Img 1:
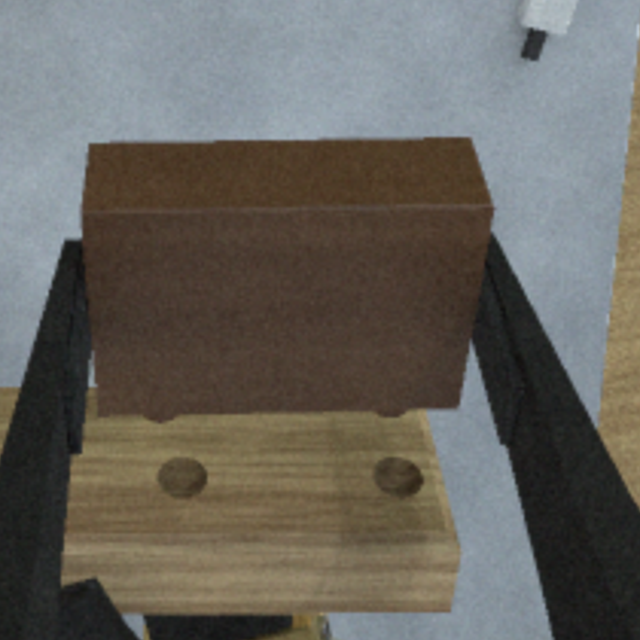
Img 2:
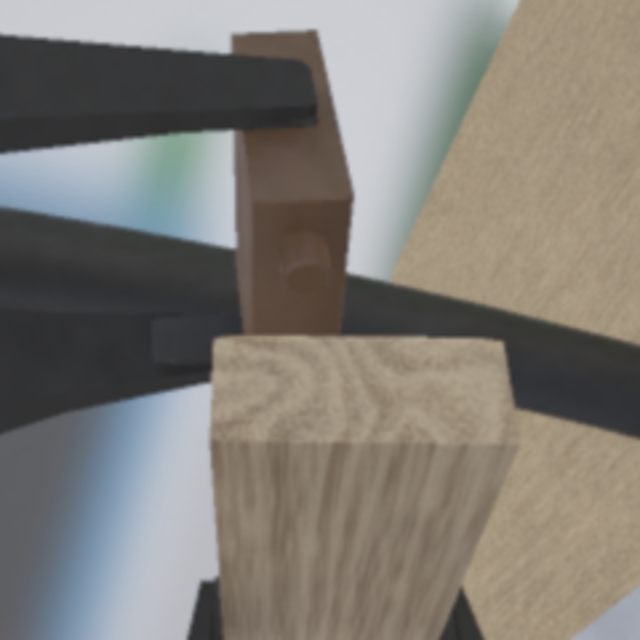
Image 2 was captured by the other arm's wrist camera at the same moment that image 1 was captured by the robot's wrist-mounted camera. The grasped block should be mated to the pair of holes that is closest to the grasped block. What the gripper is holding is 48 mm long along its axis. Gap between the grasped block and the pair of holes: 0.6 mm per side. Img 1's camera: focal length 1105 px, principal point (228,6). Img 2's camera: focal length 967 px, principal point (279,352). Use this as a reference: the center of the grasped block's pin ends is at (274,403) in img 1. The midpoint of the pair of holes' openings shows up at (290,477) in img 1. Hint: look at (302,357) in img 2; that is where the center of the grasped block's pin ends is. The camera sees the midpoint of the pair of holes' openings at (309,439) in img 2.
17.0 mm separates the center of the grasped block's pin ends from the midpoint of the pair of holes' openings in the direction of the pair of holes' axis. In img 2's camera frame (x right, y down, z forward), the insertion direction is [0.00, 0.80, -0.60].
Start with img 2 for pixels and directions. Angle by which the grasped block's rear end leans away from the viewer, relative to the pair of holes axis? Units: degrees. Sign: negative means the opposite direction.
1
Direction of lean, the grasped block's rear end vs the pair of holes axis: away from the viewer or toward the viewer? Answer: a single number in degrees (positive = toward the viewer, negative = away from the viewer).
-1
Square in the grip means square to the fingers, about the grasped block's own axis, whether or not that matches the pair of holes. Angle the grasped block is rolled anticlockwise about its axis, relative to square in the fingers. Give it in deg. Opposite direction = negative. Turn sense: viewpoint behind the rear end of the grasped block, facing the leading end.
0
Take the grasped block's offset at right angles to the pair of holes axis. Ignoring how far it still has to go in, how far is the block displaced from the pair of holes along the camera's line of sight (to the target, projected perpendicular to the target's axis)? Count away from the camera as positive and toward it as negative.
+3.5 mm
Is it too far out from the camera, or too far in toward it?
Too far out from the camera, 3.5 mm.
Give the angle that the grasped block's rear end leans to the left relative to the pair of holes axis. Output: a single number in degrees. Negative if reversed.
6
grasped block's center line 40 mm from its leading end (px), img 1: (282,214)
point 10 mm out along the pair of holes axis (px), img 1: (294,433)
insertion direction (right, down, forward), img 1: [-0.03, 0.90, 0.44]
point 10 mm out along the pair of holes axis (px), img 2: (308,381)
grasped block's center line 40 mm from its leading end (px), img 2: (276,184)
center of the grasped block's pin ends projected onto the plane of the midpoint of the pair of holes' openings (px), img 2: (304,451)
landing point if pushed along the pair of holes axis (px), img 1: (269,480)
